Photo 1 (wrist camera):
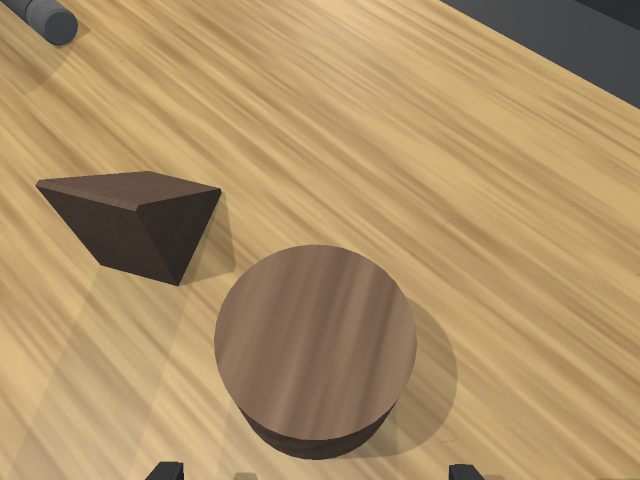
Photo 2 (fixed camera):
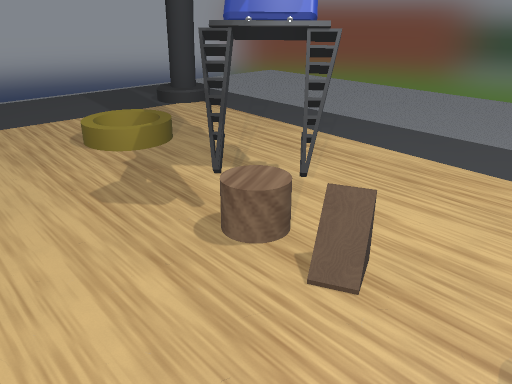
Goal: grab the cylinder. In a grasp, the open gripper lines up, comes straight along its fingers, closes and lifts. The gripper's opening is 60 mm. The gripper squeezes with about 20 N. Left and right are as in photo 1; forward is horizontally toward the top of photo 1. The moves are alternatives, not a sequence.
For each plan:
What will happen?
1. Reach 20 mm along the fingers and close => It slips out as the fingers close.
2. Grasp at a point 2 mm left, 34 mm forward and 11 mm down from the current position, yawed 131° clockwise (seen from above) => It's held firmly, and lifts cleanly.
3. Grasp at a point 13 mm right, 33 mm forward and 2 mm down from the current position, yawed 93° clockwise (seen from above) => It's held firmly, and lifts cleanly.
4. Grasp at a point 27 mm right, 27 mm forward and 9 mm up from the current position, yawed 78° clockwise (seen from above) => A finger catches its edge, and pushes it aside.
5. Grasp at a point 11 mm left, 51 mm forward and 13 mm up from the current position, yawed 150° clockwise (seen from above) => The fingers miss it, and close on air.
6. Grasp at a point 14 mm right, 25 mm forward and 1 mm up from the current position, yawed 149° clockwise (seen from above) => A finger hits the cylinder on the way in.
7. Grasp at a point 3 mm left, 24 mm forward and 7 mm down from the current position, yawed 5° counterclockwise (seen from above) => It's held firmly, and lifts cleanly.
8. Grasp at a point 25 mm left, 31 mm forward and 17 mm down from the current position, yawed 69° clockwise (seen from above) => A finger hits the wedge on the way in.
